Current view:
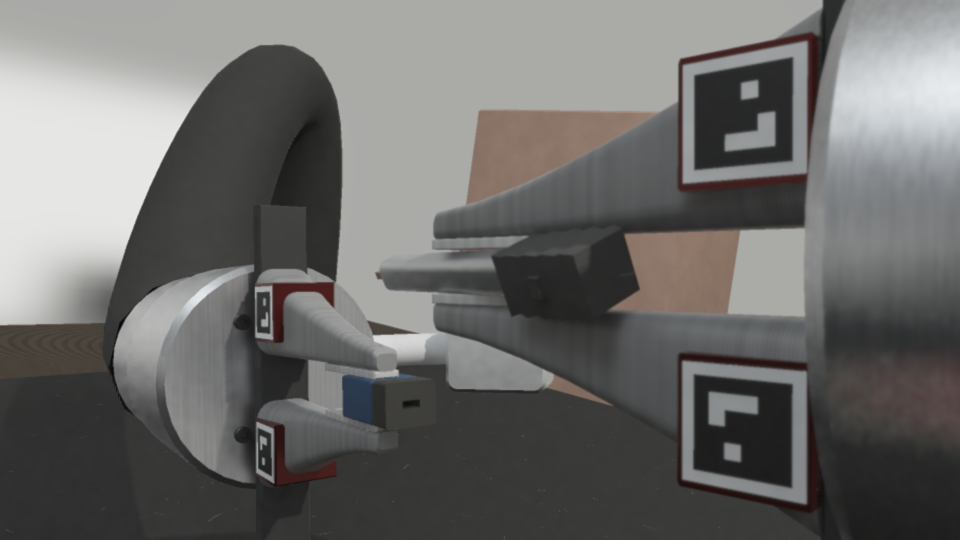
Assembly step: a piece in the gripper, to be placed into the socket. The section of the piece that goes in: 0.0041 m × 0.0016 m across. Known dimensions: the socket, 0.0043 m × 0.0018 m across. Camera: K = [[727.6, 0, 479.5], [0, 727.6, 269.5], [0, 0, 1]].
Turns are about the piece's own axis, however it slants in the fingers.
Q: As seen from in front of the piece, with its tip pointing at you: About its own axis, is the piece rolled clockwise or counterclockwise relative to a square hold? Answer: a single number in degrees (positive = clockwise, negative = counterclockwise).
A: 23.0
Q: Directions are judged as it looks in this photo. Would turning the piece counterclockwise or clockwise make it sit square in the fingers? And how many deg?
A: Clockwise, 23.0°
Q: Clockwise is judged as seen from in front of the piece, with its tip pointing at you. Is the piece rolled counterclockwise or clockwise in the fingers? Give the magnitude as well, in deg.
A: Clockwise, 23.0°
